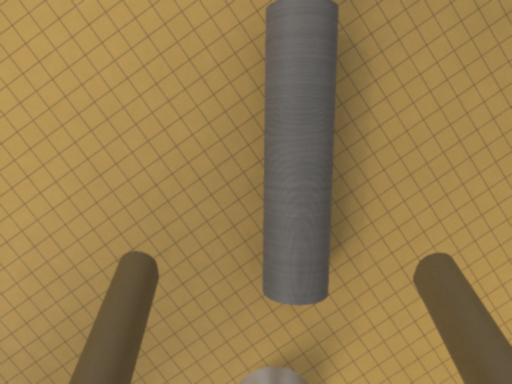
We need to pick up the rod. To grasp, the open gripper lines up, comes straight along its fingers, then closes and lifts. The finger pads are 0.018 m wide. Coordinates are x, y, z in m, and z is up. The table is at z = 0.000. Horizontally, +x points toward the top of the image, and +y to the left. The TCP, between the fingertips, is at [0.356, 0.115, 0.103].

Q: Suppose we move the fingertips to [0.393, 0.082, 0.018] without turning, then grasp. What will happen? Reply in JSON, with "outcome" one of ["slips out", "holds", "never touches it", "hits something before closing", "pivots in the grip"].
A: {"outcome": "holds"}
